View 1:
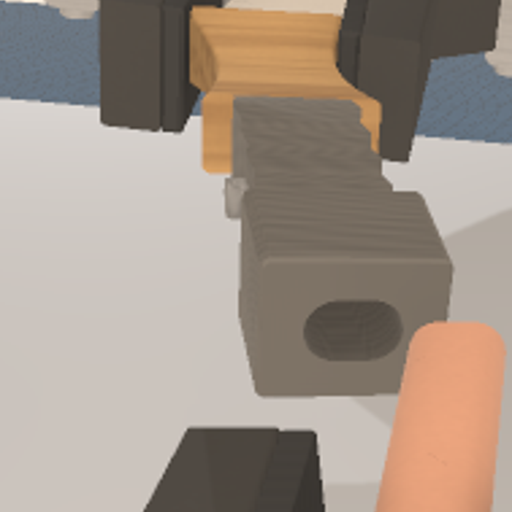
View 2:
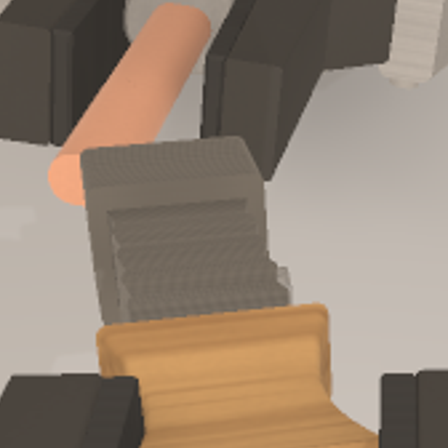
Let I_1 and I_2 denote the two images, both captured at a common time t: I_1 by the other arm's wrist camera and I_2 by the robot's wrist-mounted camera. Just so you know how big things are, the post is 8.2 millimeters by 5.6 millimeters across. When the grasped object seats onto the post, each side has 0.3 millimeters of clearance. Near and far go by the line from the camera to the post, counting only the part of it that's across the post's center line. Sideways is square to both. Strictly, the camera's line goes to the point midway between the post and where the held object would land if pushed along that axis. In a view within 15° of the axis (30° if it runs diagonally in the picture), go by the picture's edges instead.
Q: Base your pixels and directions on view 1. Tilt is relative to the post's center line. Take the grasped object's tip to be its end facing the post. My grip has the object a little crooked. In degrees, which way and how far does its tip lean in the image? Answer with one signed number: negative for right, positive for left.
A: -17°
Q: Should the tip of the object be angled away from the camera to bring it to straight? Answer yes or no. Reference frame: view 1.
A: no
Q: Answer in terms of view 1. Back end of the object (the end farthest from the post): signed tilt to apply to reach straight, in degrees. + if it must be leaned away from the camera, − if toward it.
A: 2°
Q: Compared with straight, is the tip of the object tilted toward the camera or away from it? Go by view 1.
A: The tip is tilted 2° away from the camera.
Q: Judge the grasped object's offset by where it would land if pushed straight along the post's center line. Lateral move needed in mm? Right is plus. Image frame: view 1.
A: 8.9 mm
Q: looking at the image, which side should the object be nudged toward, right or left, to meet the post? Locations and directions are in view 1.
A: right
